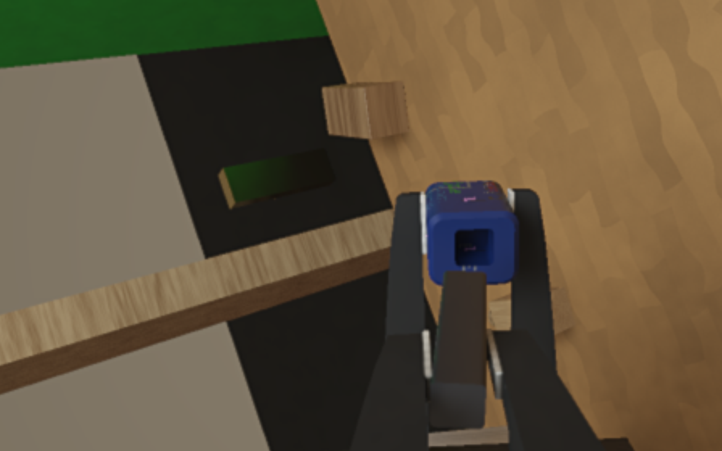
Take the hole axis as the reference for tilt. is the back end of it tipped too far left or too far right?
left

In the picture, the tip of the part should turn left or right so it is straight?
left

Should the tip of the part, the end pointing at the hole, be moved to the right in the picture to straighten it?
No

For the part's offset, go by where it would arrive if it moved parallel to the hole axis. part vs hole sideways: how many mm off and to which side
4.5 mm, left

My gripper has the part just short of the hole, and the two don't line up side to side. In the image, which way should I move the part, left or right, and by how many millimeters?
Right, 4.5 mm

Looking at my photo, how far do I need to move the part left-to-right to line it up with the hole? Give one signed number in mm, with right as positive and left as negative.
+4.5 mm

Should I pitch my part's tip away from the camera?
Yes.

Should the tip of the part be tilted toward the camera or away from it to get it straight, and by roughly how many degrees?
Away from the camera, 5°
